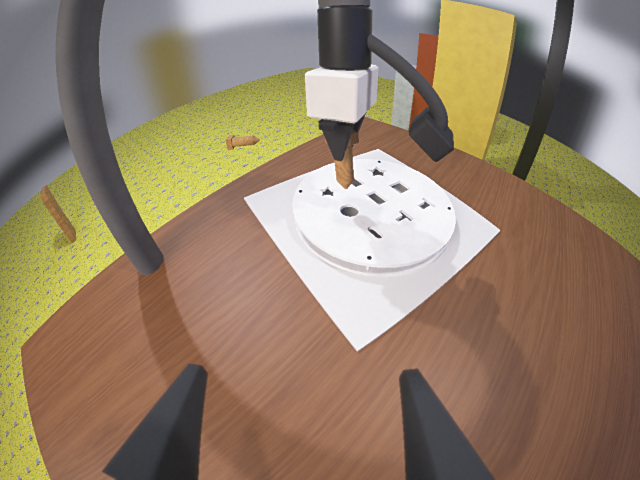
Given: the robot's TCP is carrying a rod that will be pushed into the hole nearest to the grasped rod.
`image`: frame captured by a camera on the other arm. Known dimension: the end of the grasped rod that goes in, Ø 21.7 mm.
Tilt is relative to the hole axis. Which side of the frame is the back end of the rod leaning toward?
Left
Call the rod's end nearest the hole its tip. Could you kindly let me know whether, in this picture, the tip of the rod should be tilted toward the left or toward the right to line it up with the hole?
The tip should be tilted toward the left.
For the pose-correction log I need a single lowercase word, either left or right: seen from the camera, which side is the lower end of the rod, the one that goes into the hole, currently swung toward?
right
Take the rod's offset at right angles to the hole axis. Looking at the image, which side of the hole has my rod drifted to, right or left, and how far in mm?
Left, 5.9 mm
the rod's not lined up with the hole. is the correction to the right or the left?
to the right
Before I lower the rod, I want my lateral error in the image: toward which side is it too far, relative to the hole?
The left.
